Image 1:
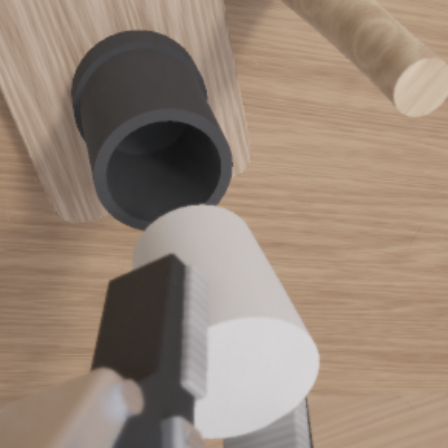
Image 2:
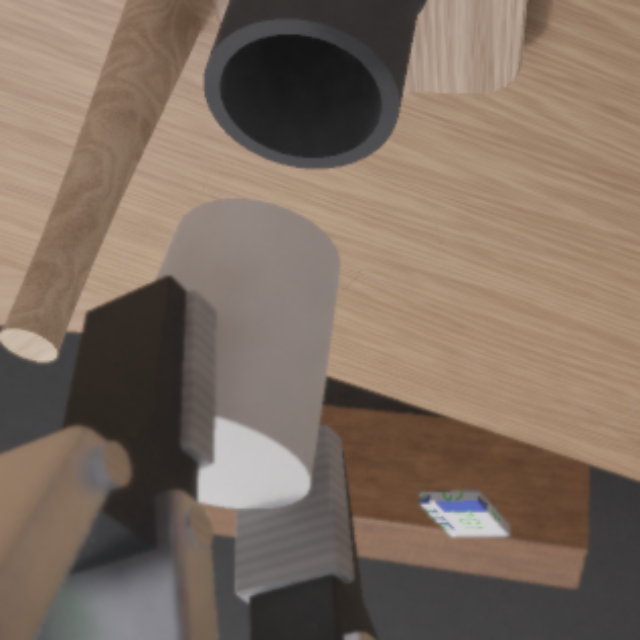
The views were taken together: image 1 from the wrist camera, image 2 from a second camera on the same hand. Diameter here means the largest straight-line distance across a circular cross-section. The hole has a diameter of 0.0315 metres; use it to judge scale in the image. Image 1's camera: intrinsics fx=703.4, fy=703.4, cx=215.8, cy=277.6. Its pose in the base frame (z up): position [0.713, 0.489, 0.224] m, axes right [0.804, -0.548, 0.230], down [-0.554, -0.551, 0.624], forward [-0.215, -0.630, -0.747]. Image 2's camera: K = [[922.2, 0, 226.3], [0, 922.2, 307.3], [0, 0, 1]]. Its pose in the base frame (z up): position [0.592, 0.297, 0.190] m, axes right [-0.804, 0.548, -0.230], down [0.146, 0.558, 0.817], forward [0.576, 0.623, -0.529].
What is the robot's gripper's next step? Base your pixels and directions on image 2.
It's lined up and straight, so slide it straight in.
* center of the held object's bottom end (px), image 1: (193, 257)
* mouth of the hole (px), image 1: (164, 174)
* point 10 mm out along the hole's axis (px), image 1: (171, 193)
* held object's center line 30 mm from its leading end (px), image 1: (225, 348)
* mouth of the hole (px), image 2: (299, 100)
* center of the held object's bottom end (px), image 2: (257, 254)
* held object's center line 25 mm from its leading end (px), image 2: (222, 380)
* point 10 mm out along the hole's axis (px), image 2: (289, 137)
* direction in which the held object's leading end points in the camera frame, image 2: [0.23, -0.82, 0.53]
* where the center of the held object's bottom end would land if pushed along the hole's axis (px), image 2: (298, 100)
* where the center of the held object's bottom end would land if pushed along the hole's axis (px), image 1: (165, 173)
